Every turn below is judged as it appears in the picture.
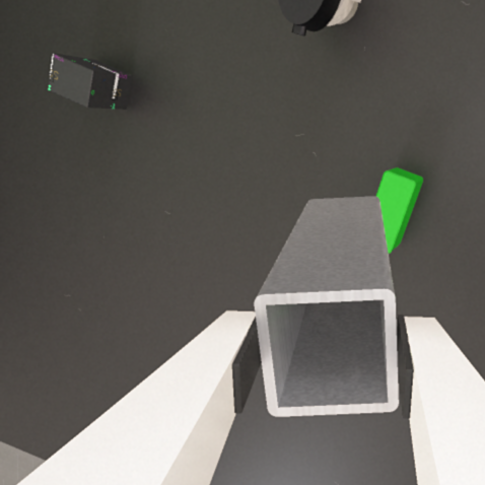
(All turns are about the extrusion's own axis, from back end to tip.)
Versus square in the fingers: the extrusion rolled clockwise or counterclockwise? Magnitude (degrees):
Counterclockwise, 5°

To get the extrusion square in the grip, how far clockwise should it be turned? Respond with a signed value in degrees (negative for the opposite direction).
+5
